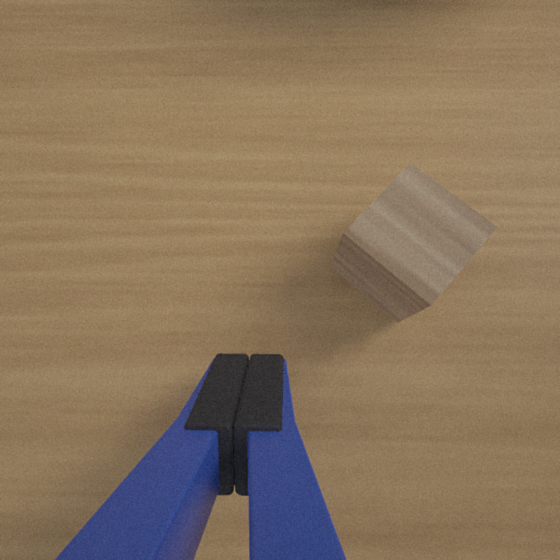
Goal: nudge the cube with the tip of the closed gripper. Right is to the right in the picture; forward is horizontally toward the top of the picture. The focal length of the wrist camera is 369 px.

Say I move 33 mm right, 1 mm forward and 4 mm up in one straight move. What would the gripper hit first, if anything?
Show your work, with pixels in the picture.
Path of the gripper's tip: [249, 380] to [370, 378]
Height above the table: 8 mm to 12 mm
Nothing is in the way.
Answer: Nothing

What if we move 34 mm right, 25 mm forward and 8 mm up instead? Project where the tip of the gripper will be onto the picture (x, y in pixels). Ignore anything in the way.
[372, 286]

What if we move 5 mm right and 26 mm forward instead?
[269, 289]
